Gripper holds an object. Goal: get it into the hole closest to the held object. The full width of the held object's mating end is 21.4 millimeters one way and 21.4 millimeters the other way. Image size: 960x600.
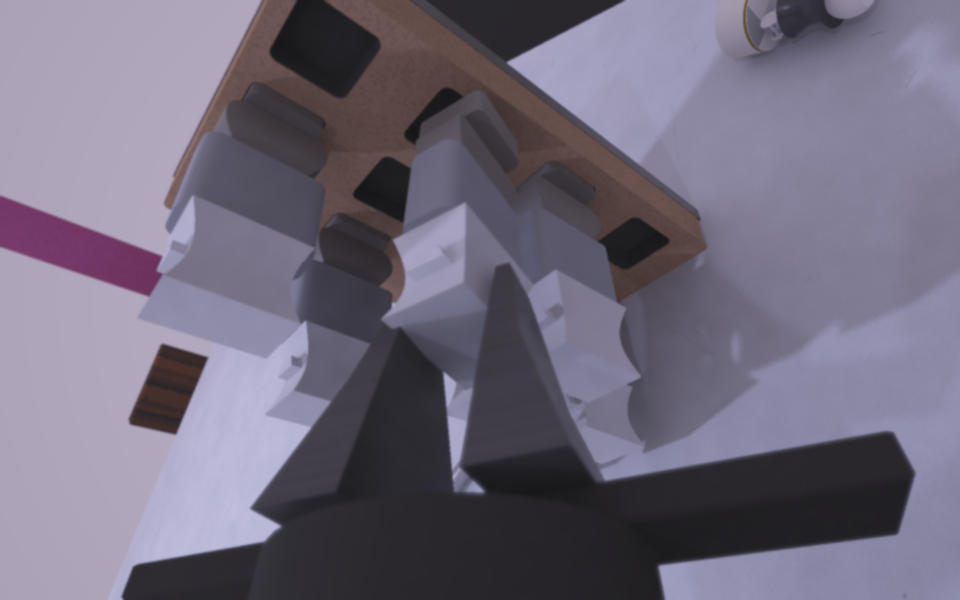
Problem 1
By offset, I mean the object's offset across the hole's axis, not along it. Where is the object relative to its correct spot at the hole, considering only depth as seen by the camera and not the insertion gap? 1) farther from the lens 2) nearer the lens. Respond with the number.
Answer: 2
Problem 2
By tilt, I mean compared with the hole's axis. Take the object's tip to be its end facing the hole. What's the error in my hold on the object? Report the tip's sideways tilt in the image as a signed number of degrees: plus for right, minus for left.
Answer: 2°
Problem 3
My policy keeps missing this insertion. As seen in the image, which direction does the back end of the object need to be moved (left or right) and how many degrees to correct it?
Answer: Right, 2 degrees
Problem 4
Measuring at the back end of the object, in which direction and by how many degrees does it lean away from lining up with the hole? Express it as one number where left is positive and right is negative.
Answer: +2°
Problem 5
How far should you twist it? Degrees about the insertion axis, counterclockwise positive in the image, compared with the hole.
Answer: +18
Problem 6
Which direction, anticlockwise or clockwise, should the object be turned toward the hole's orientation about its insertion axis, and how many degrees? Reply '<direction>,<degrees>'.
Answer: anticlockwise,18
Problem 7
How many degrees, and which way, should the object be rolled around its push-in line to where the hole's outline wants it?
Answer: 18° counterclockwise.
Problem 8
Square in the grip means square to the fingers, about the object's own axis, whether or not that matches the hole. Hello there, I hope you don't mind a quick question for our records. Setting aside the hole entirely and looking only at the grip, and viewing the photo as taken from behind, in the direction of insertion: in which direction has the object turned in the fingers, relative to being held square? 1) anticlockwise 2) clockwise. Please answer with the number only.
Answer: 1
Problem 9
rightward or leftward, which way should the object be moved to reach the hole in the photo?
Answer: leftward
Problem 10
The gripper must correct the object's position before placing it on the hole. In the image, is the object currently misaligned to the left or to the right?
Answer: To the right
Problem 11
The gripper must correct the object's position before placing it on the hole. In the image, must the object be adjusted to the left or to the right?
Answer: To the left
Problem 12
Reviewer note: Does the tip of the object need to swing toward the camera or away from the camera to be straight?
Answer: The tip needs to swing 6° toward the camera.
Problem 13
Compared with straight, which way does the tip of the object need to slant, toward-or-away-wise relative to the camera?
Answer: Toward the camera
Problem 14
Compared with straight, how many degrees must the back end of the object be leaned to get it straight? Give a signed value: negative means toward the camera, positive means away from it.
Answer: +6°
